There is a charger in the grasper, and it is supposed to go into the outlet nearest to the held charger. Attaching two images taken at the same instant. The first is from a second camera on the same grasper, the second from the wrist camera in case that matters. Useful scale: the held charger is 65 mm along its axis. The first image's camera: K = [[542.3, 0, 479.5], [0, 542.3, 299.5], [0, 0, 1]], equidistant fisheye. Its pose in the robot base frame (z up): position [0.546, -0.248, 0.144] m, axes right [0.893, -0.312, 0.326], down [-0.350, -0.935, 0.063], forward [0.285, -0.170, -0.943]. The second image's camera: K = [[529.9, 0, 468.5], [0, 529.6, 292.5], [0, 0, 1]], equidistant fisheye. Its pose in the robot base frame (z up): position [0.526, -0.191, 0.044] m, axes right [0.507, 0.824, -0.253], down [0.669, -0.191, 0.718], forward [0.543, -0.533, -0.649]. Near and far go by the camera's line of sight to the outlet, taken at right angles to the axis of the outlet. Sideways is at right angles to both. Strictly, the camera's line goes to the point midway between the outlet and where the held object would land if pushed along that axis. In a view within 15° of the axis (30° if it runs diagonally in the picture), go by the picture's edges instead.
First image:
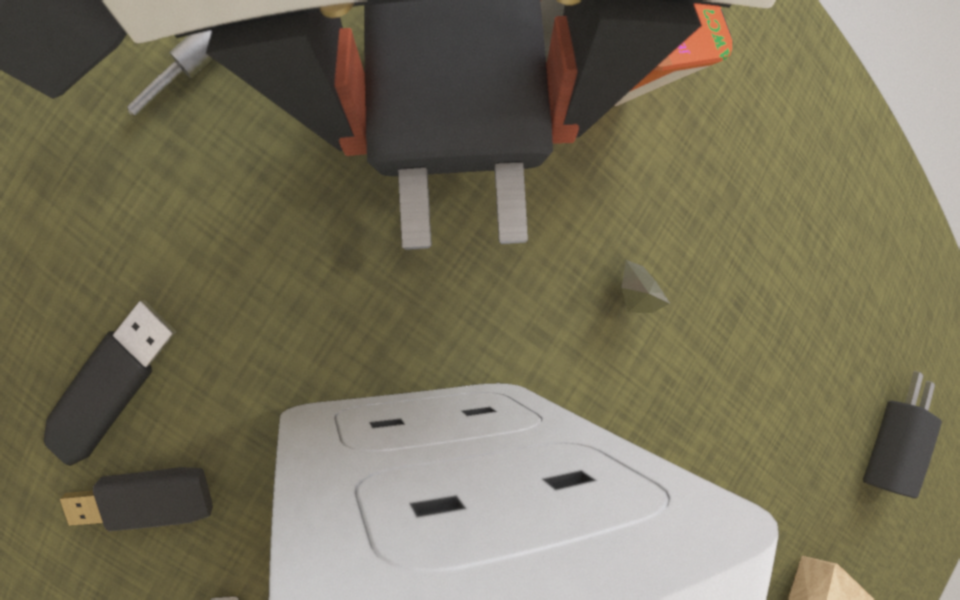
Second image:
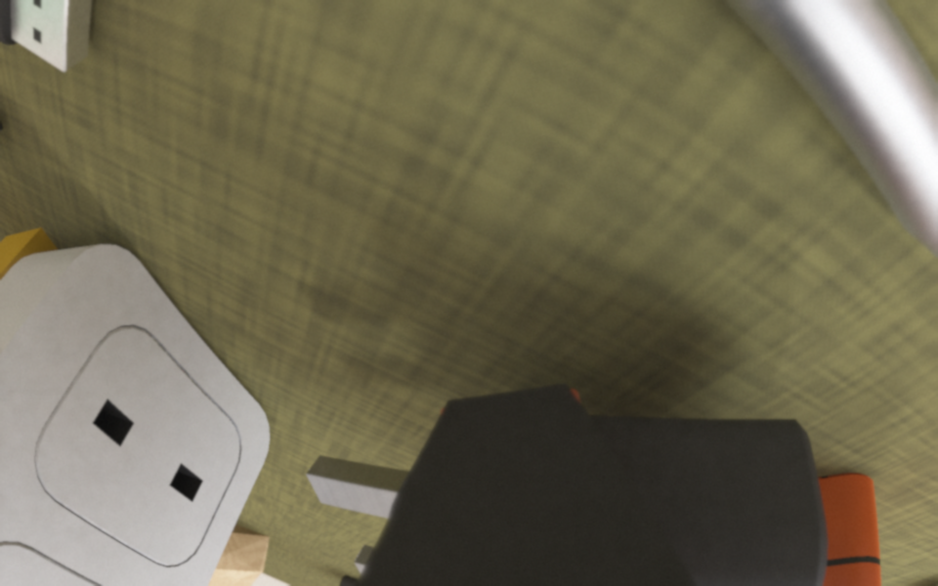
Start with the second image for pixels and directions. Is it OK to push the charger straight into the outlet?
Not yet. Turn the charger 18° counterclockwise, as seen from its back end. Shift the charger 2 mm toward the top of the picture and 10 mm to the near side. Then slide it straight in.
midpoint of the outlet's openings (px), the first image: (433, 417)
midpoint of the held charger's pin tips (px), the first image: (465, 245)
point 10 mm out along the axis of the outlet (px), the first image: (430, 375)
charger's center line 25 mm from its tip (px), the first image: (459, 138)
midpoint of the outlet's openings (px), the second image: (151, 455)
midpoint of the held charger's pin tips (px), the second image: (341, 524)
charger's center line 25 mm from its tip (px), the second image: (490, 555)
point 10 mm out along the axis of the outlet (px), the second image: (183, 466)
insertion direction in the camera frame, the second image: [-0.93, -0.01, 0.36]
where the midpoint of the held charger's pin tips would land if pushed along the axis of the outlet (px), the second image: (185, 476)
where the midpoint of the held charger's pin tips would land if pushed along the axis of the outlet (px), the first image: (473, 410)
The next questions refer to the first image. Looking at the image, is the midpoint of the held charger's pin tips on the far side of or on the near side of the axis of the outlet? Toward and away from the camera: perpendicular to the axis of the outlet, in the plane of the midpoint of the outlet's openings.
far side
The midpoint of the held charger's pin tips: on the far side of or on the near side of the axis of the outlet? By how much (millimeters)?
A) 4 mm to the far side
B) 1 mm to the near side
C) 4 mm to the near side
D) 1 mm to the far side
A
